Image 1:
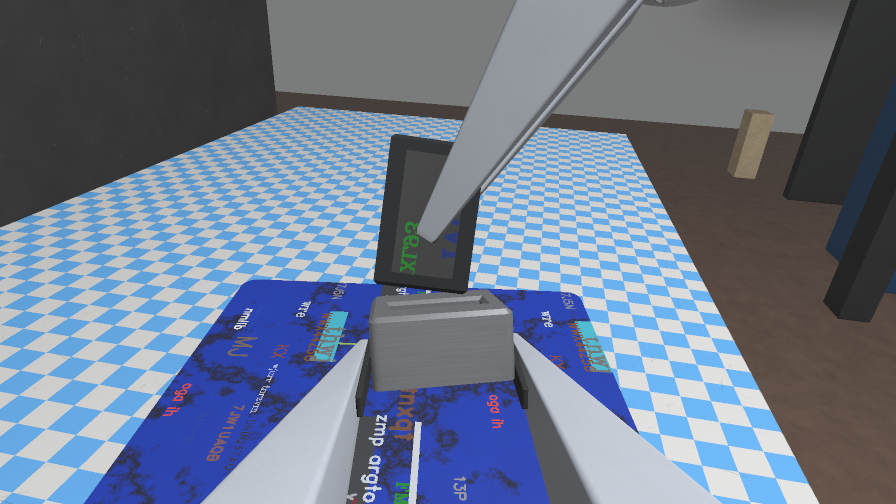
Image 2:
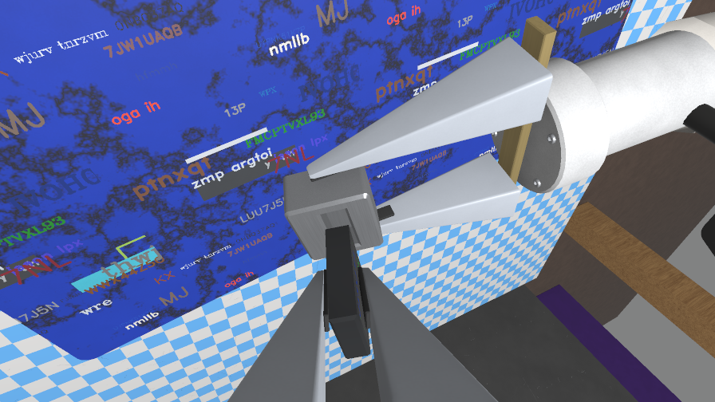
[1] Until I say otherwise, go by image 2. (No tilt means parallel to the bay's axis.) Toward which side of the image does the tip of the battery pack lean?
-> Right

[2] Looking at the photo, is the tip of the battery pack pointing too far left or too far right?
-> It's pointing too far right.

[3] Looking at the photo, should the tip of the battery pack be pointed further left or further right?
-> It should be pointed further left.

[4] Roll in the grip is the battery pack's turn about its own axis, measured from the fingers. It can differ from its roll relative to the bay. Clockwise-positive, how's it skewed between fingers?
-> -10°

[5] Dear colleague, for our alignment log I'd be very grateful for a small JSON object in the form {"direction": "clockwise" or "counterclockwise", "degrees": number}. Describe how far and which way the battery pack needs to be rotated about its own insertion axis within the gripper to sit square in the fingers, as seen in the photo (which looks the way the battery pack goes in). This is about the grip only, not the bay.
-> {"direction": "clockwise", "degrees": 10}

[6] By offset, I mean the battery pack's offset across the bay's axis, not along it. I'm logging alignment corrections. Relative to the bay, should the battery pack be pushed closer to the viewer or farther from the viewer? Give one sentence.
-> It should be pushed closer to the viewer.

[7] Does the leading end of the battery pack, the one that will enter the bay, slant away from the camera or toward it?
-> away

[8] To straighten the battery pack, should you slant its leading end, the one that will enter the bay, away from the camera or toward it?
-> toward

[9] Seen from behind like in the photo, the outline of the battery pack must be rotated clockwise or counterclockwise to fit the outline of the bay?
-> counterclockwise
